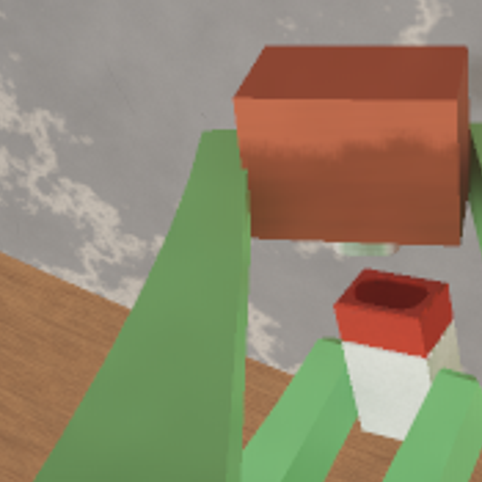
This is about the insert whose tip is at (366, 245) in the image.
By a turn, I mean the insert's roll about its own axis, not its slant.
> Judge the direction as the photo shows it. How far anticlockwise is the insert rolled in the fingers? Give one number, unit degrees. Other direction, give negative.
-13
